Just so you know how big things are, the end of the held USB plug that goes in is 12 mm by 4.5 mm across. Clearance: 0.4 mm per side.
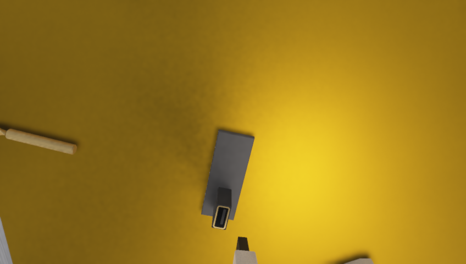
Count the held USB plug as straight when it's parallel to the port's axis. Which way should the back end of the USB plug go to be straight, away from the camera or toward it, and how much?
Away from the camera, 7 degrees.
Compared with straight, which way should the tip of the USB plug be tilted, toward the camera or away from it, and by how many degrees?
Toward the camera, 7°
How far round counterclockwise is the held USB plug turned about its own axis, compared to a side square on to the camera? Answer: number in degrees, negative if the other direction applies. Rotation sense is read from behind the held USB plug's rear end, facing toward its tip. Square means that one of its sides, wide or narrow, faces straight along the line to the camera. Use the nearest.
-15
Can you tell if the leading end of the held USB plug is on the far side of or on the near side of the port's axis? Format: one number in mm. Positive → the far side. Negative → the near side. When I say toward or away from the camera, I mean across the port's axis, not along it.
7.9
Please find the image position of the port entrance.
(221, 217)
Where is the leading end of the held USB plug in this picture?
(240, 247)
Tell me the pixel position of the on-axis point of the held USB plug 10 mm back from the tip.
(242, 261)
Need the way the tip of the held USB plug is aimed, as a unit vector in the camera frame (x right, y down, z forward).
[-0.04, -0.23, 0.97]
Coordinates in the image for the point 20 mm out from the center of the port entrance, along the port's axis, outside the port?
(219, 244)
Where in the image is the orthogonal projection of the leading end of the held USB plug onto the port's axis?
(220, 234)
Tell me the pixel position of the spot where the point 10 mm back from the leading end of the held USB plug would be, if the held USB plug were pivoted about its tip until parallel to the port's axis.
(241, 263)
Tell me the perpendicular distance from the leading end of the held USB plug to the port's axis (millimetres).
12.7 mm
